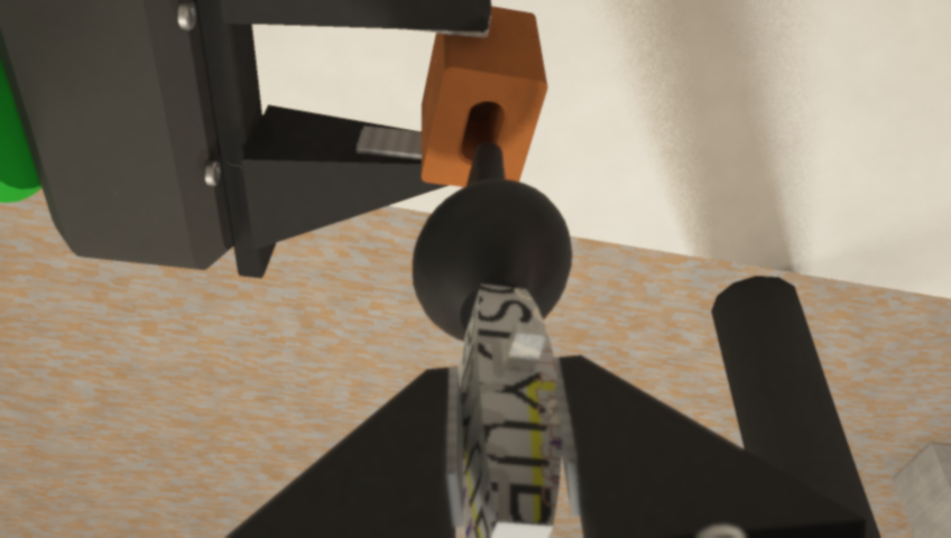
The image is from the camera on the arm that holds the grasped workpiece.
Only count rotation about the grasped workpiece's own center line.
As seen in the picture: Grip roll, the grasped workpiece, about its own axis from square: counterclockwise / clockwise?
clockwise
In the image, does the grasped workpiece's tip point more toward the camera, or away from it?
away
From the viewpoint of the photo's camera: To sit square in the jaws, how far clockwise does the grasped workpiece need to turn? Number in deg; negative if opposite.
-17
